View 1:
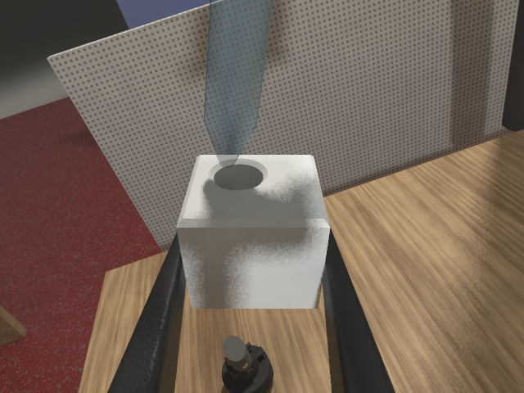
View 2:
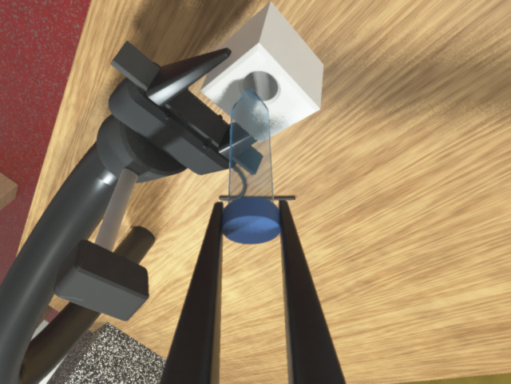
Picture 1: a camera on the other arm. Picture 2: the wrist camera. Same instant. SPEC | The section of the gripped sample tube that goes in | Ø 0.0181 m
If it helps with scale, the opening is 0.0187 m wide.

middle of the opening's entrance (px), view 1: (238, 173)
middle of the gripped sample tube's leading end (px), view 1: (226, 165)
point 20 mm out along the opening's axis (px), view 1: (236, 123)
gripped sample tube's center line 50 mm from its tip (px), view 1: (240, 10)
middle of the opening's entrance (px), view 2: (259, 88)
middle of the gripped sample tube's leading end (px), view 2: (249, 91)
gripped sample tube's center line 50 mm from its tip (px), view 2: (250, 168)
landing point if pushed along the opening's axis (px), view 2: (251, 85)
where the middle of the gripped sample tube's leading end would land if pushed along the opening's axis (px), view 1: (227, 176)

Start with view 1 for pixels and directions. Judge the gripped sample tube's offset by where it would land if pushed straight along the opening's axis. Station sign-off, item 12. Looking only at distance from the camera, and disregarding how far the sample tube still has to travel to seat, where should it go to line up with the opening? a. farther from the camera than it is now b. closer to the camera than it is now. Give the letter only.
a

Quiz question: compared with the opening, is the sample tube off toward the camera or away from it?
Toward it

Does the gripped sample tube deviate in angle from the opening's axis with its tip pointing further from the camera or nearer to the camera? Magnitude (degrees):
nearer, 6°

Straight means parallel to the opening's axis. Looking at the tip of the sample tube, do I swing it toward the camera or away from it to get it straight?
Away

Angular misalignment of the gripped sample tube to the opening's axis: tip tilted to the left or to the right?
left
